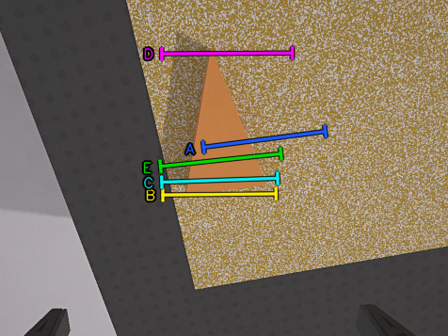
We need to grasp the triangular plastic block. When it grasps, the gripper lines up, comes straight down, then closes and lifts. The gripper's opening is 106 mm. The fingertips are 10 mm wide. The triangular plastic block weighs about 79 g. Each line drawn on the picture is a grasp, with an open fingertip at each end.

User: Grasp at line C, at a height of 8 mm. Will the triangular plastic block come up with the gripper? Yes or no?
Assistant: Yes
